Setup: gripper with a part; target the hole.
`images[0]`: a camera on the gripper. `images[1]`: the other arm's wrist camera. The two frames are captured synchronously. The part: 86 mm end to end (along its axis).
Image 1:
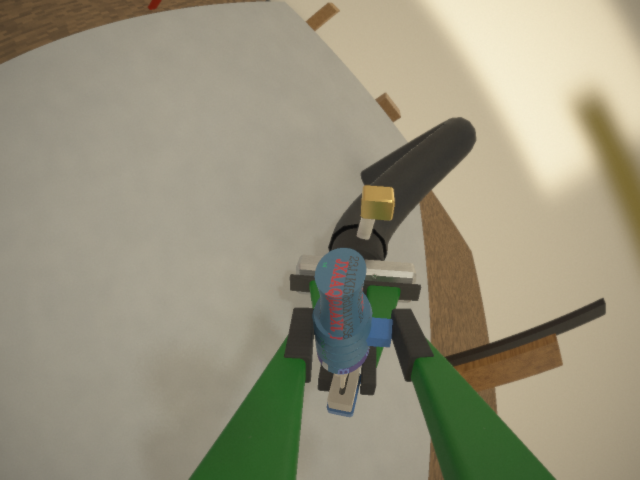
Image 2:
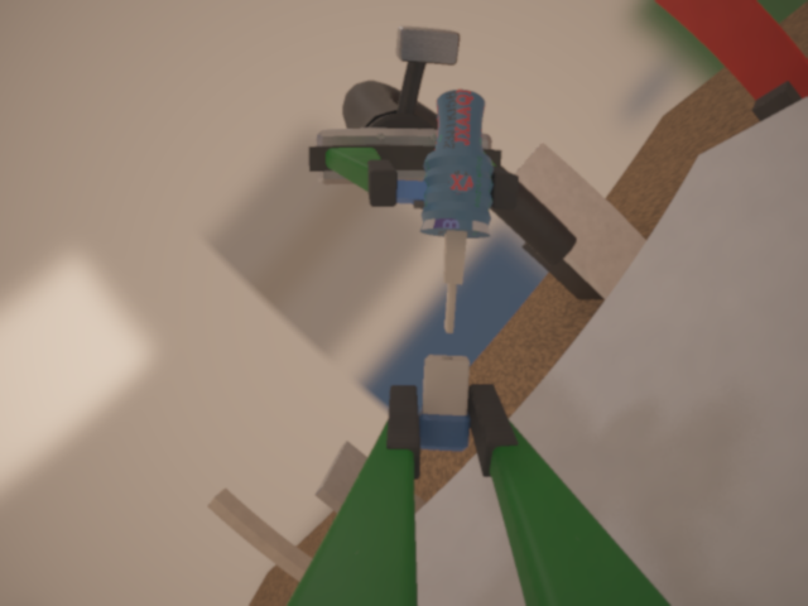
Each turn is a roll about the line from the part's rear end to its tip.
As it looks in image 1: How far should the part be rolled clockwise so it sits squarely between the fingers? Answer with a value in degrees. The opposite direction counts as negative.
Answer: -10
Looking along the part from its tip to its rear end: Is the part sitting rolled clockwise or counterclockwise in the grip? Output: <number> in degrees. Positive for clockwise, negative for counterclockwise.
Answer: -10
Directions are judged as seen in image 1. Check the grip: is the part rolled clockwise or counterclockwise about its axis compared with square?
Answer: clockwise
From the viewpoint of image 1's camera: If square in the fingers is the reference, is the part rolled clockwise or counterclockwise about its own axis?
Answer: clockwise
